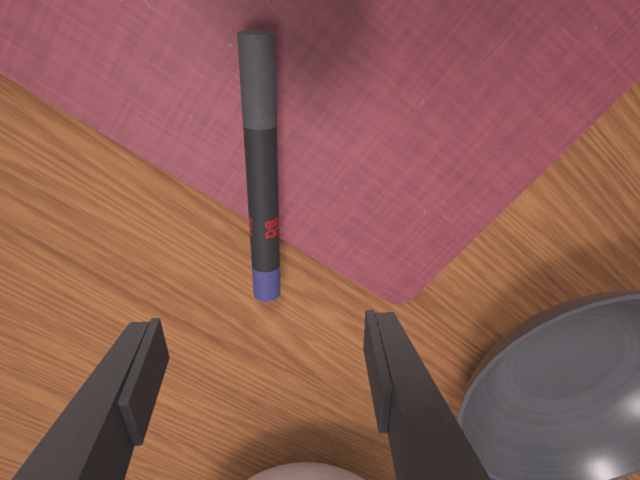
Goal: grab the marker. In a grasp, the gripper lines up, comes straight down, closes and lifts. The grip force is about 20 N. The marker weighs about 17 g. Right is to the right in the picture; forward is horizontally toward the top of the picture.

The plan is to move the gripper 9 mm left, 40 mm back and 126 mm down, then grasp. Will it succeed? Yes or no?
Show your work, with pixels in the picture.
Open fingertips: (218, 230) and (313, 227)
Their height above the table: 7 mm
Way in: clear.
The fingers overlap it by 9 mm from their tips.
Width at the pads: 15 mm
Once gripped, the pads press on it head-on.
Weight: about 17 g
Center of mass: (262, 182), 28 mm horizontally from the middle of where it's gripped
The pads can hold that.
Answer: Yes
